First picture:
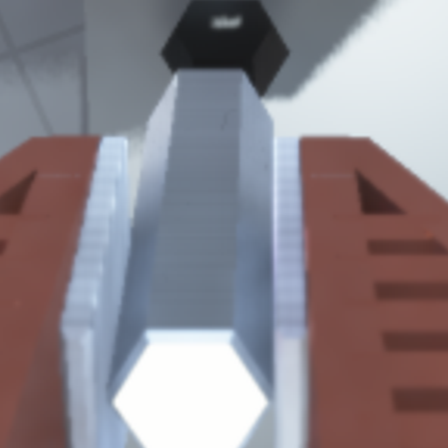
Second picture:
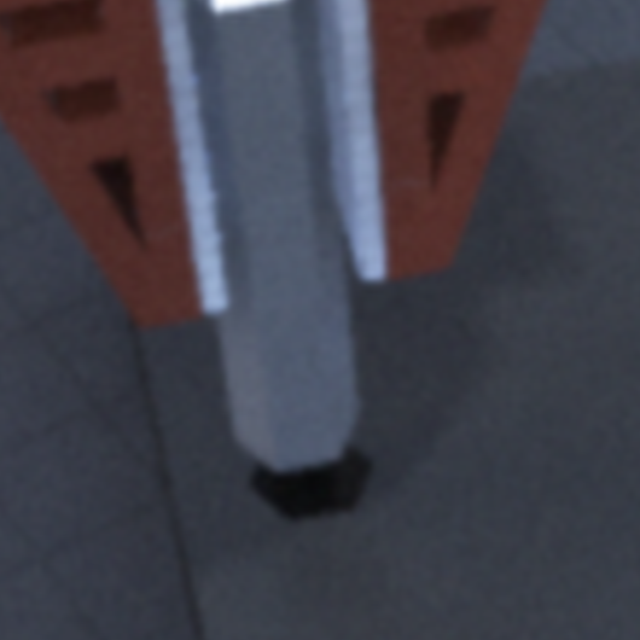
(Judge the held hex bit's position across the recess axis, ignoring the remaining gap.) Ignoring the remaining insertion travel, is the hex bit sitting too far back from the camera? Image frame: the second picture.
No.
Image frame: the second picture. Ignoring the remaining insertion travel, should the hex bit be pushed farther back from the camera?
Yes.
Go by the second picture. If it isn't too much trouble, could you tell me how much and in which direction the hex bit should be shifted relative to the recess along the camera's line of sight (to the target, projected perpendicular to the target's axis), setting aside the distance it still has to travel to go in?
2.9 mm away from the camera
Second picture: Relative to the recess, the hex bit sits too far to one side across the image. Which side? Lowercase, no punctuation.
left
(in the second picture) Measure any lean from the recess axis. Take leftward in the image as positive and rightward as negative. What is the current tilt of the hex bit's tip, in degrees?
-2°
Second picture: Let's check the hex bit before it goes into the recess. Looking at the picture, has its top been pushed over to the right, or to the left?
Left
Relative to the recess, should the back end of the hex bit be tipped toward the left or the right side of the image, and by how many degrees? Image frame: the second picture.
Toward the right side, 2 degrees
